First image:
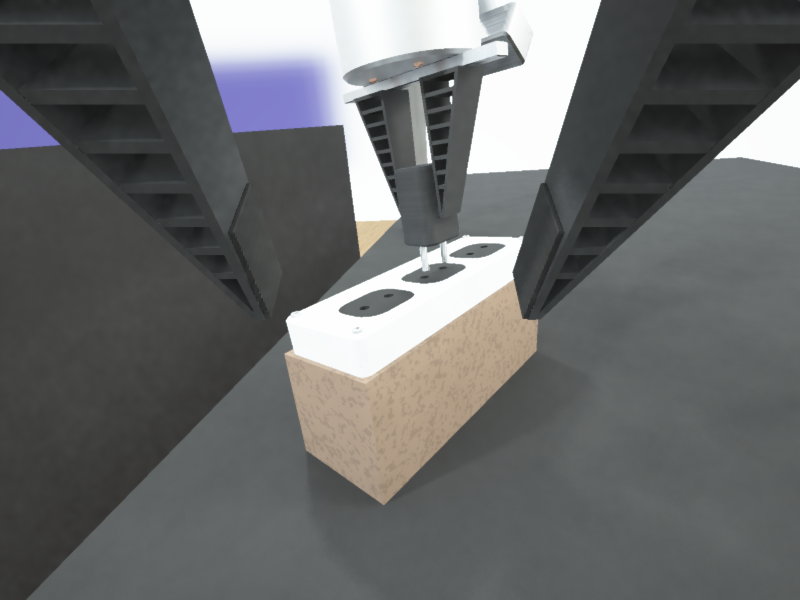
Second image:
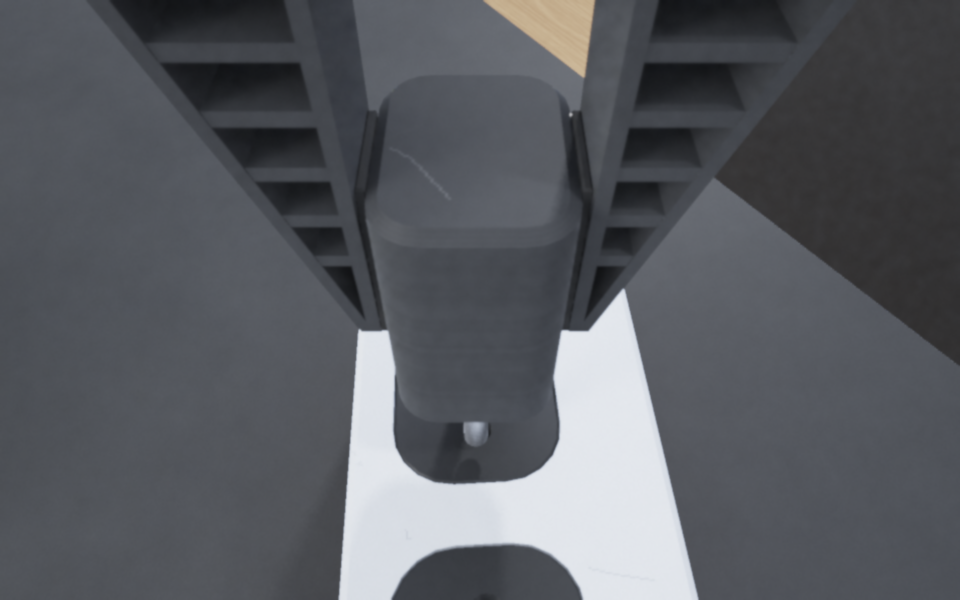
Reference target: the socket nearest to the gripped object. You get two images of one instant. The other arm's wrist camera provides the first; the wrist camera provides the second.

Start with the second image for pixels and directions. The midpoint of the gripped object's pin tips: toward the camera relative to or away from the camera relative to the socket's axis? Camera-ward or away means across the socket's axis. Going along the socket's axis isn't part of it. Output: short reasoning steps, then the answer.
The second image: leading end at (476, 392), socket at (474, 387)
The first image: leading end at (435, 266), socket at (433, 272)
Let g be the gap along the axis, d the offset away from the second image's camera, and s the offset to the right in the second image
s ≈ 0.3 mm
In the second image it looks -1.1 mm out along the axis: 0.51 g + 0.86 d = -1.1
In the first image it looks 3.6 mm out along the axis: 0.96 g - 0.22 d + 0.19 s = 3.6
Solving: g = 3.0 mm, d = -3.1 mm
Final answer: toward
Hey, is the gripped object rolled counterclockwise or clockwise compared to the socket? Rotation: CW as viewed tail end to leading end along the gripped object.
clockwise
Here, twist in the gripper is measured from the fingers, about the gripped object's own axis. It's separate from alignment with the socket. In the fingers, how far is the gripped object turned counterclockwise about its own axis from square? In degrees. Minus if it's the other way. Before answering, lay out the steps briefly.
Across its leading end, its midline runs from (465, 392) to (486, 392)
Square in the fingers, that would run from (465, 392) to (486, 392)
So it's rolled about 0°
Final answer: 0
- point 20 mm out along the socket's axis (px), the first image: (429, 241)
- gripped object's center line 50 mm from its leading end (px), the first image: (425, 185)
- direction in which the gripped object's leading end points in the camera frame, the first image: [0.15, 0.93, 0.34]
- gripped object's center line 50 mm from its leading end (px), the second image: (474, 210)
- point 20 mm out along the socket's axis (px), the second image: (474, 330)
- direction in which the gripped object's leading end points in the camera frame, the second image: [0.00, 0.61, 0.79]
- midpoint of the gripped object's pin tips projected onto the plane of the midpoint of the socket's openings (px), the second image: (476, 400)
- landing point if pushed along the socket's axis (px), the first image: (436, 270)
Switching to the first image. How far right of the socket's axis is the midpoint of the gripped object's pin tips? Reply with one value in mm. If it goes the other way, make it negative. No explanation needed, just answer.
1.8
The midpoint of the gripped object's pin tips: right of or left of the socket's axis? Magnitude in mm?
right, 1.8 mm
